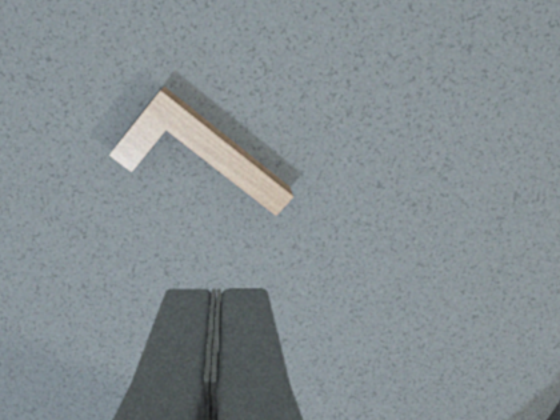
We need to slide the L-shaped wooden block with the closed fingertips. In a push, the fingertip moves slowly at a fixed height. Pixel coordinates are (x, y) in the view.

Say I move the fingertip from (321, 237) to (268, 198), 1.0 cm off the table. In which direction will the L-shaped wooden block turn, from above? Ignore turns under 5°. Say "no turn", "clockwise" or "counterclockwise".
no turn
